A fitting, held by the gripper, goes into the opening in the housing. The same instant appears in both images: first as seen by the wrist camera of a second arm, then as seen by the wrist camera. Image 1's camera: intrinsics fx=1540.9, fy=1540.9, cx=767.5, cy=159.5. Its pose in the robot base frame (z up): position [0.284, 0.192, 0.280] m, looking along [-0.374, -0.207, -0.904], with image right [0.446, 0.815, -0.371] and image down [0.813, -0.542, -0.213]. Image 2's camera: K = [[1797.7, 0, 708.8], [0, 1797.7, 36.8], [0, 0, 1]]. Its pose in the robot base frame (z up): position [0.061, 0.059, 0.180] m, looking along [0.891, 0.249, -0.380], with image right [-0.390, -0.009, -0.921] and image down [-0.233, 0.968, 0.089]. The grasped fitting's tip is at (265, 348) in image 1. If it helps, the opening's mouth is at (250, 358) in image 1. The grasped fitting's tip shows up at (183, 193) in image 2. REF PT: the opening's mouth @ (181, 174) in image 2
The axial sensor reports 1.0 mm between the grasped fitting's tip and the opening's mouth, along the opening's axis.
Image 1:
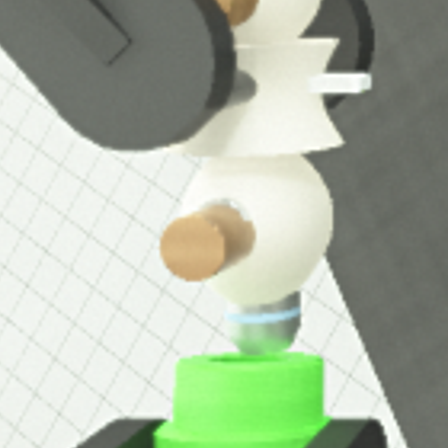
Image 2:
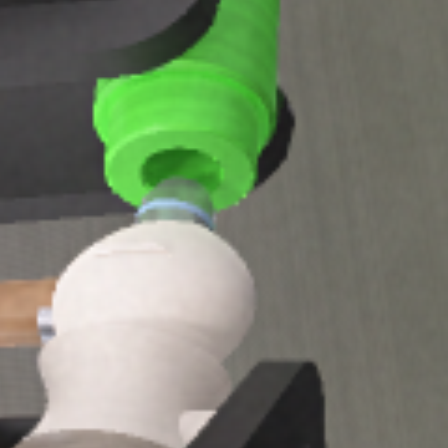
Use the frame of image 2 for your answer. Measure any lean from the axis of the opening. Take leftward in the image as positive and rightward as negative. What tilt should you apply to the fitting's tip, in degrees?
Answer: 8.3°
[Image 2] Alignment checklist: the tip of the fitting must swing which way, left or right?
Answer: left
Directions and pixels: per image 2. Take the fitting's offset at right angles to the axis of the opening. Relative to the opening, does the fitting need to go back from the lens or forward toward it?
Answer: Forward toward the lens, 1.5 mm.
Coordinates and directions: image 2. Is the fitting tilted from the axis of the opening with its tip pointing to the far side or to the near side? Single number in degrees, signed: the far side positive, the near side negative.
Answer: -2.5
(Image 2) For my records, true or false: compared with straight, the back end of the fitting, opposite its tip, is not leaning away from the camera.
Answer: False
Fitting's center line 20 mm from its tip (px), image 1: (253, 137)
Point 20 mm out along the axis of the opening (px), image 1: (254, 146)
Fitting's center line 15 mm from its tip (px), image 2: (146, 333)
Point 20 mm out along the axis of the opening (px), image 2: (167, 361)
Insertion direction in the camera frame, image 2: [-0.14, -0.74, 0.66]
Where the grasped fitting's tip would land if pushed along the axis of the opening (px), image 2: (183, 184)
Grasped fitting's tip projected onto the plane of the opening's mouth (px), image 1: (264, 358)
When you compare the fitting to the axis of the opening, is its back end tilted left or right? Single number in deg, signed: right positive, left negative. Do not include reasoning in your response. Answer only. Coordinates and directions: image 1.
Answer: -3.7
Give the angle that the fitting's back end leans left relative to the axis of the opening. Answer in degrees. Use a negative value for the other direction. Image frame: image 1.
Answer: 3.7
